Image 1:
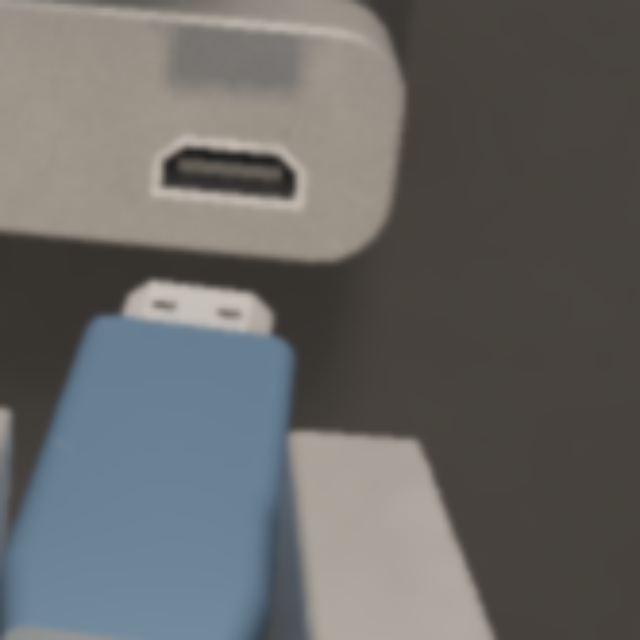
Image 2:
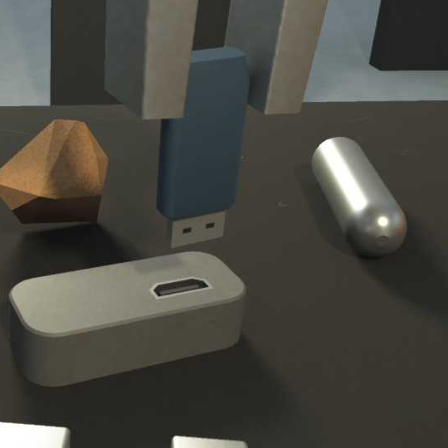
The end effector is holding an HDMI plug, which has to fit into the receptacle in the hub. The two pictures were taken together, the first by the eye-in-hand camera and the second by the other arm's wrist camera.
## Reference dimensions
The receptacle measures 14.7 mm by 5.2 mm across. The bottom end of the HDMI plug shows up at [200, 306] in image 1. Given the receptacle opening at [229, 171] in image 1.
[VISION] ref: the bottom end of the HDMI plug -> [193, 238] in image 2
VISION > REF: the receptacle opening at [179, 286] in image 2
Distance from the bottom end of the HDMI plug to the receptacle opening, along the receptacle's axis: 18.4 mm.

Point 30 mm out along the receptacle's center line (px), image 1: [216, 295]
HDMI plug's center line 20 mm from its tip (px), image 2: [199, 165]
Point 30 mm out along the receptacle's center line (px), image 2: [189, 182]
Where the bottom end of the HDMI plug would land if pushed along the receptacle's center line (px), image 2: [186, 302]
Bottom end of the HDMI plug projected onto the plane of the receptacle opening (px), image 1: [210, 230]

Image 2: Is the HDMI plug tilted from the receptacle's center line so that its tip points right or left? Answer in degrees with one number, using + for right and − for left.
0.5

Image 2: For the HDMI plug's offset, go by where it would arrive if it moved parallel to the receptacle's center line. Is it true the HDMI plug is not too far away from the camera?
Yes

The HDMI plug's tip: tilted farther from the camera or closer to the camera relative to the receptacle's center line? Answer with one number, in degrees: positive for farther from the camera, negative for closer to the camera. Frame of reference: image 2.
5.5

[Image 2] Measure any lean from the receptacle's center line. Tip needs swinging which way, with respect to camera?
Toward the camera.

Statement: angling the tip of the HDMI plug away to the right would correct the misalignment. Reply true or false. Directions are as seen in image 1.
false

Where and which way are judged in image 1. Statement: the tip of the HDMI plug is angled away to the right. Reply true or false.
true
